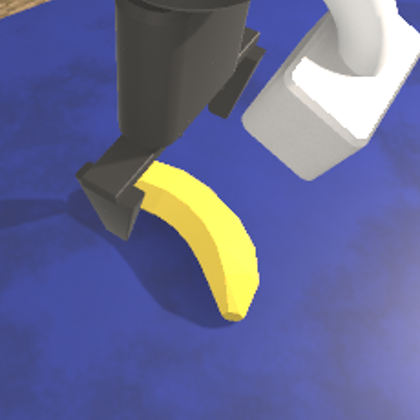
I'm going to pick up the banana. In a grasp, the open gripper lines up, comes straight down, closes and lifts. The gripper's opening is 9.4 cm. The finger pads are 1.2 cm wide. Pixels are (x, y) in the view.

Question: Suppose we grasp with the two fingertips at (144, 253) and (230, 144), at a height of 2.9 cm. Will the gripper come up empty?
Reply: Yes.
